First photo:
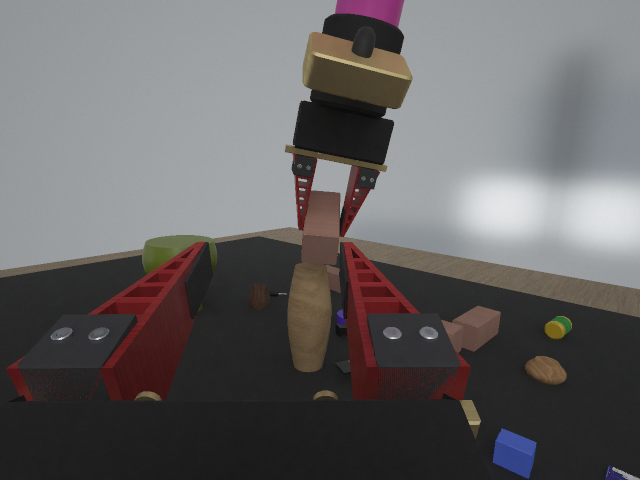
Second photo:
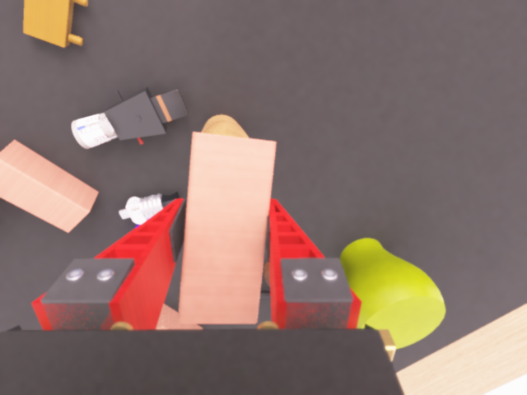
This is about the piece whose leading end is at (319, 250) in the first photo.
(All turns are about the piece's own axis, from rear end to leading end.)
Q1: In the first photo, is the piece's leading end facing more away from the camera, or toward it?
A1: toward
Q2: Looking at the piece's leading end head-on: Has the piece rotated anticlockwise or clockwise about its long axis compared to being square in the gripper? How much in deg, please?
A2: 10° anticlockwise
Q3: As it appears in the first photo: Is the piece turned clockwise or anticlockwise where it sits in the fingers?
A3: anticlockwise
